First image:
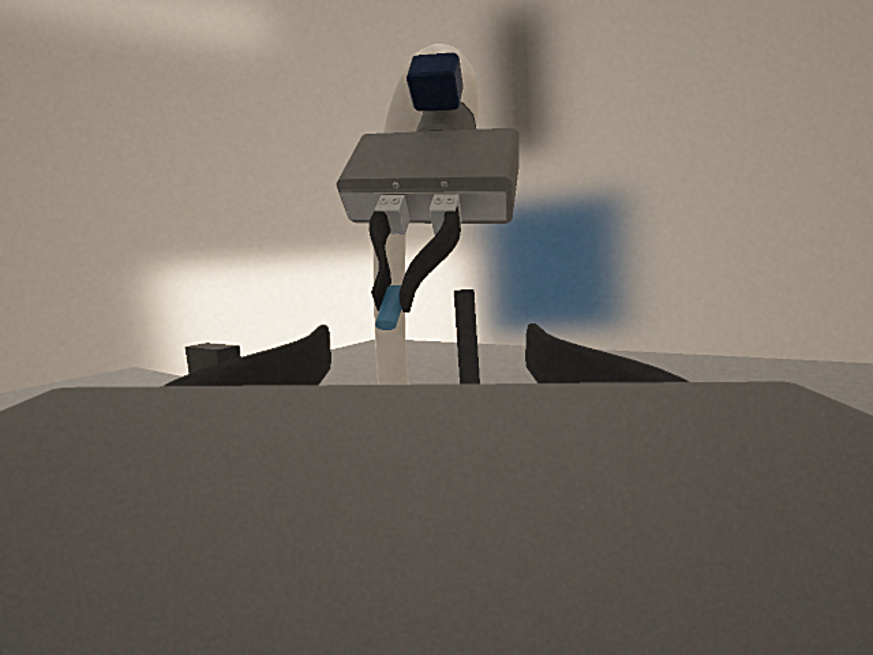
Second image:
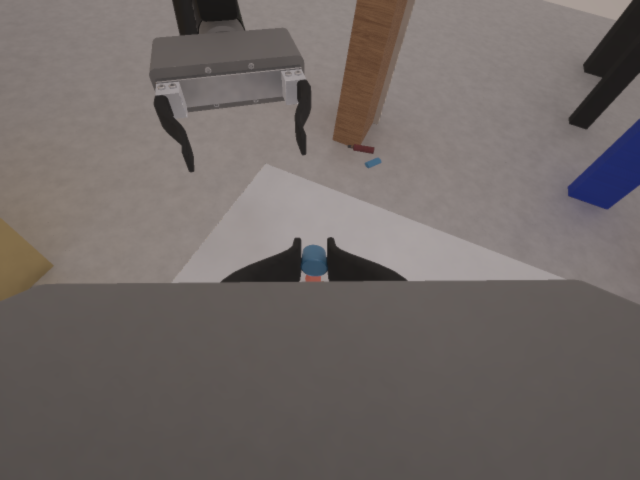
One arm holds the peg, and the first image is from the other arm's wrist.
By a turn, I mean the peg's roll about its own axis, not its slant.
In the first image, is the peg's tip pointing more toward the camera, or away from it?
toward

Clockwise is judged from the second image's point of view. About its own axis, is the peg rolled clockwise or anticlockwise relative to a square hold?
clockwise

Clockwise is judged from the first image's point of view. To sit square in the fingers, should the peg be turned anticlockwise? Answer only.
no
